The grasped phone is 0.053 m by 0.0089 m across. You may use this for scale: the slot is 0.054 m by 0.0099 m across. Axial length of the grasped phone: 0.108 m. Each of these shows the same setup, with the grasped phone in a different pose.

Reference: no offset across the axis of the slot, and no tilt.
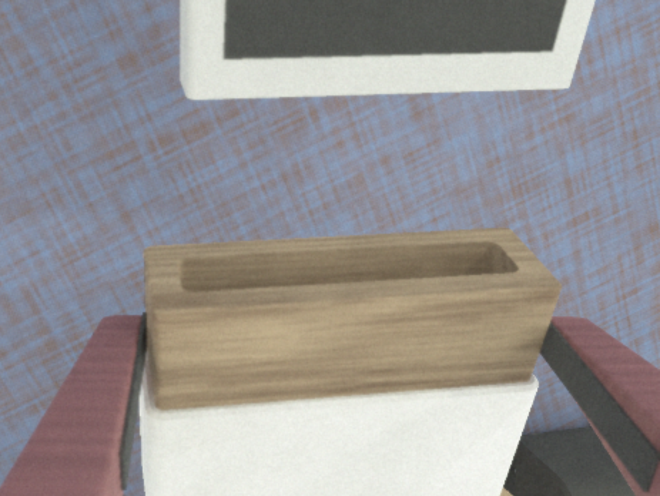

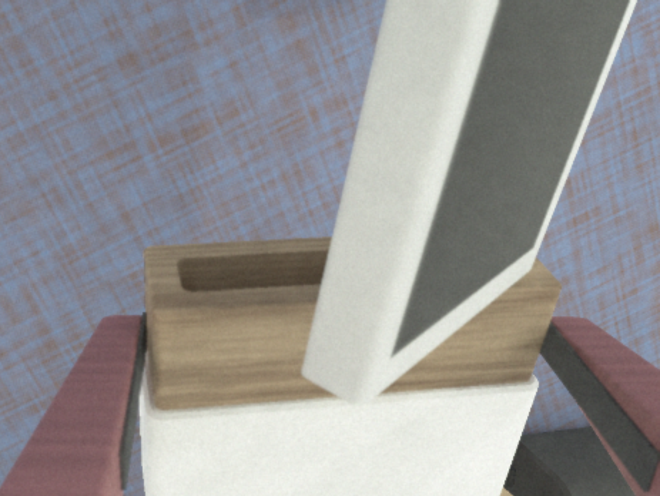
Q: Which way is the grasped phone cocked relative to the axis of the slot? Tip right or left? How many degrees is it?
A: Left, 4.5°
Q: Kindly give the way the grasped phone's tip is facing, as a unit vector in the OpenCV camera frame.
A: [-0.11, 0.82, 0.56]
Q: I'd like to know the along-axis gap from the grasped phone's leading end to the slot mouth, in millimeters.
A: 2.7 mm

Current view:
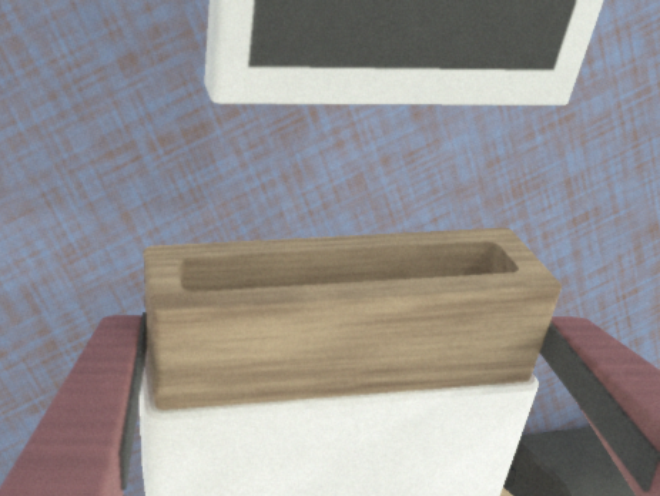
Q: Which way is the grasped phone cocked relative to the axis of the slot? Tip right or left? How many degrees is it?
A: Left, 2.4°
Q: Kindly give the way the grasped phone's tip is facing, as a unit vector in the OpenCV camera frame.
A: [-0.06, 0.79, 0.61]
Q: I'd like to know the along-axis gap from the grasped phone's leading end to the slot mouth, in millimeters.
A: 25.7 mm

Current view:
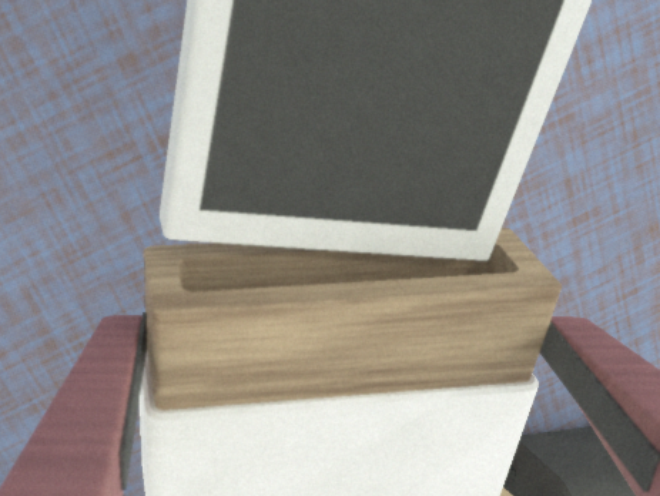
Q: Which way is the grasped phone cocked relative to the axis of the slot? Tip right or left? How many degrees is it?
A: Left, 6.8°
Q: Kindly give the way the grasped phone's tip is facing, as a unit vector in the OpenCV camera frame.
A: [-0.15, 0.81, 0.56]
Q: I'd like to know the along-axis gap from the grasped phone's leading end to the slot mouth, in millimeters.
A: 3.7 mm

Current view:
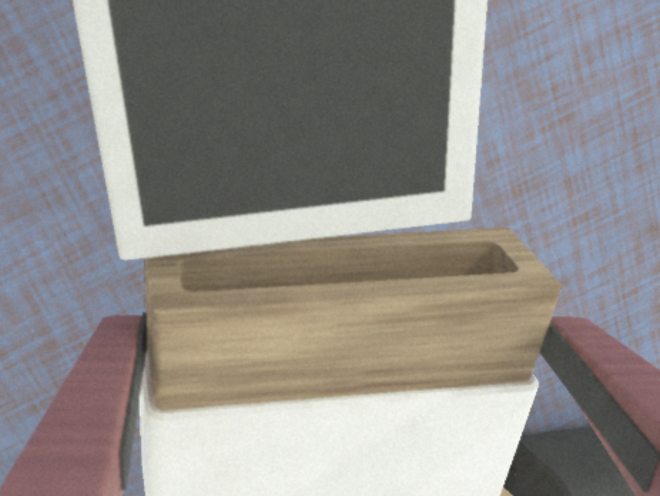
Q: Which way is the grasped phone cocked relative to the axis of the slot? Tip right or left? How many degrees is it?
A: Right, 8.1°
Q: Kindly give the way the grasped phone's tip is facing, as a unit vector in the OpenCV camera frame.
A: [0.11, 0.84, 0.53]
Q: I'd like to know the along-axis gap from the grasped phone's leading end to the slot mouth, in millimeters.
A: 6.3 mm

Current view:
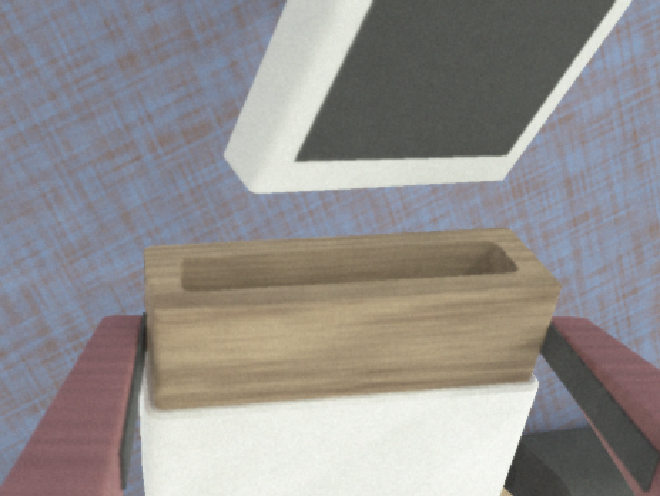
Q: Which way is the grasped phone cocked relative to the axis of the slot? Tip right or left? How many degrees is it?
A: Left, 19.1°
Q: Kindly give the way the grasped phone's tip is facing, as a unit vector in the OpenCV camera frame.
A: [-0.32, 0.66, 0.68]
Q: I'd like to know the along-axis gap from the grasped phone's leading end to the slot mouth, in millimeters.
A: 14.7 mm

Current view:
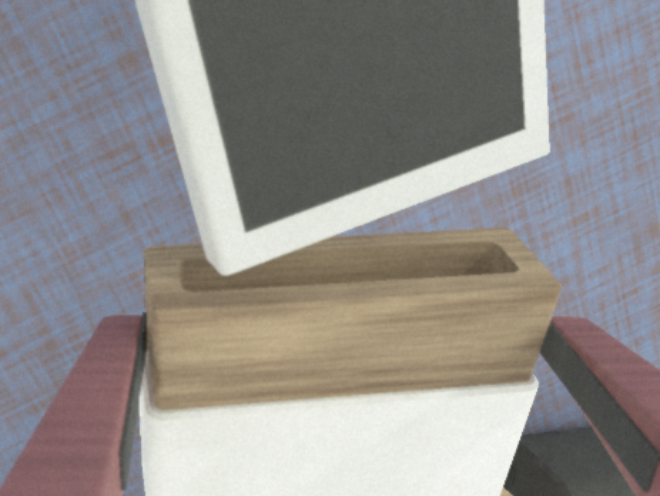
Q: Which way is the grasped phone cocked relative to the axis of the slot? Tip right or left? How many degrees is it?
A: Right, 16.6°
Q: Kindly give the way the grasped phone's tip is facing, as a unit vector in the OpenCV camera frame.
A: [0.25, 0.84, 0.49]
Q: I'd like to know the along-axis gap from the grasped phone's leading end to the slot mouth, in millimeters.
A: 11.8 mm

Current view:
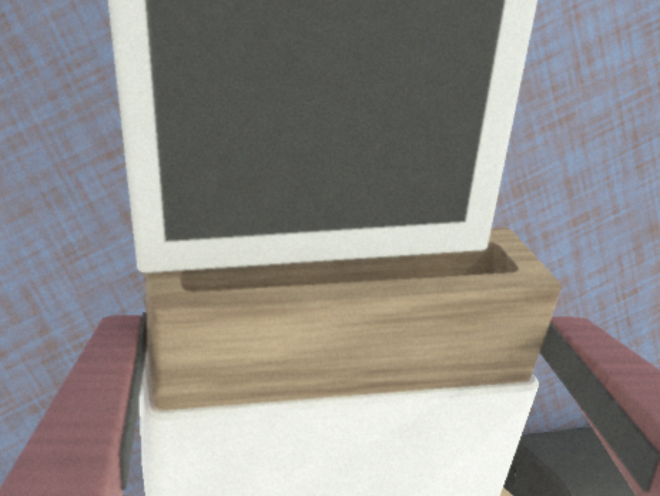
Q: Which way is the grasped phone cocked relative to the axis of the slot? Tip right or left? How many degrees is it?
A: Right, 3.3°
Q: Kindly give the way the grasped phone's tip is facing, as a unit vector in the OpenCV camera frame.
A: [0.04, 0.79, 0.61]
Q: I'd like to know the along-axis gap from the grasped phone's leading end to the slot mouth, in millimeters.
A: 4.1 mm
